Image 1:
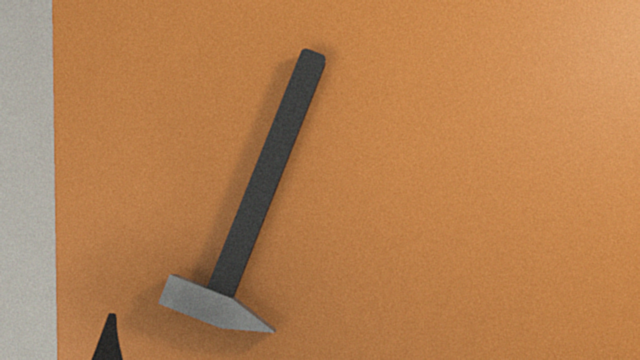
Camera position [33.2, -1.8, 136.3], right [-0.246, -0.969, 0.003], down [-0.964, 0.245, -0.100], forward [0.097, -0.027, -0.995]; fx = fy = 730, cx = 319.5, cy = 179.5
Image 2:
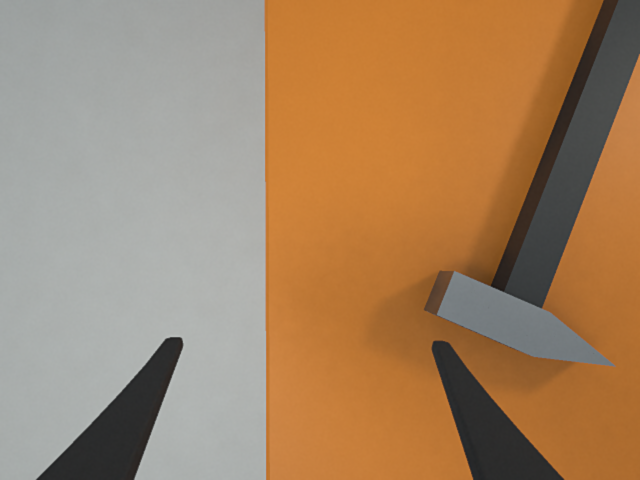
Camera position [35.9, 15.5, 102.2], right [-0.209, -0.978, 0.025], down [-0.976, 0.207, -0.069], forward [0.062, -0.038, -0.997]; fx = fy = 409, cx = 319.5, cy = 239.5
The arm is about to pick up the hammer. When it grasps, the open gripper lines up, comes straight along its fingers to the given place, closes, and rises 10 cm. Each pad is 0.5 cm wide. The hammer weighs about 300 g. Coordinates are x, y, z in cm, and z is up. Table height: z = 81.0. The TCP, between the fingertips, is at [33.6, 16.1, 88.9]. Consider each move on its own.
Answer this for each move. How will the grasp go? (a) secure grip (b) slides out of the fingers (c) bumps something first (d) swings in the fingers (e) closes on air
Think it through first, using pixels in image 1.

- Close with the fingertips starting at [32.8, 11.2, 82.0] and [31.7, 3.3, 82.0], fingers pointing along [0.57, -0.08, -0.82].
Open fingertips: [148, 303] and [256, 290]
Their height above the table: 1.0 cm
Way in: clear.
The fingers overlap it by 1.7 cm from their tips.
Width at the pads: 5.9 cm
Once gripped, the pads press on it about 15° from head-on.
Weight: about 300 g
Center of mass: [218, 287]
The pads can hold that.
Answer: a

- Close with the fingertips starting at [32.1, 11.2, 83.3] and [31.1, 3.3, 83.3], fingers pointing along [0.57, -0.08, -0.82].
Open fingertips: [146, 312] and [257, 300]
Their height above the table: 2.3 cm
Way in: clear.
The fingers overlap it by 0.1 cm from their tips.
They meet a corner or a slope.
That's too steep for friction to hold.
Answer: b

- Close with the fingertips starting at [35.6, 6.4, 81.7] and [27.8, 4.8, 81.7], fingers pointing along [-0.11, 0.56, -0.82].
Open fingertips: [203, 248] and [249, 347]
Their height above the table: 0.7 cm
Way in: clear.
The fingers overlap it by 2.1 cm from their tips.
They meet a corner or a slope.
That's too steep for friction to hold.
Answer: b

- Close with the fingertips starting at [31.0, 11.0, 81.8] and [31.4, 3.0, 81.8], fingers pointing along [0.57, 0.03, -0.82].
Open fingertips: [157, 325] and [261, 293]
Their height above the table: 0.8 cm
Way in: clear.
The fingers overlap it by 1.9 cm from their tips.
Width at the pads: 3.9 cm
Once gripped, the pads press on it about 10° from head-on.
Weight: about 300 g
Center of mass: [218, 287]
The pads can hold that.
Answer: a
